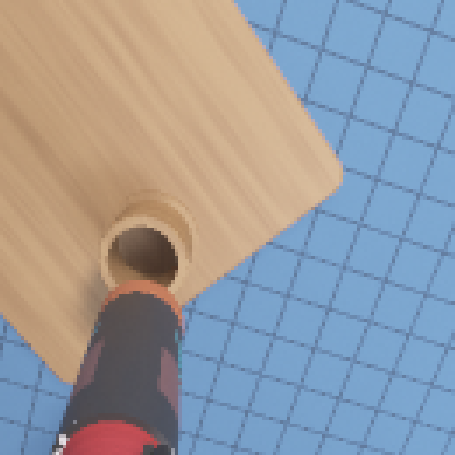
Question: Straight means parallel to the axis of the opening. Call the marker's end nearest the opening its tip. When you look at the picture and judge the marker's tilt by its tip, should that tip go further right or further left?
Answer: The tip should go further right.
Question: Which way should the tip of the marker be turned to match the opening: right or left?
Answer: Right
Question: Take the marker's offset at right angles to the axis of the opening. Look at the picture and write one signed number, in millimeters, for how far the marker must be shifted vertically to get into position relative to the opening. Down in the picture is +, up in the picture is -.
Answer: -3 mm
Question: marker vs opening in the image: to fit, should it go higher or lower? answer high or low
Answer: high
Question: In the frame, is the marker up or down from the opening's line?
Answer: It's down from the line in the frame.
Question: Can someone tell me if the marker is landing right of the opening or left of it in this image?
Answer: It's landing right of it.
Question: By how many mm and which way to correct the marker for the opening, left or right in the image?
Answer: 4 mm left
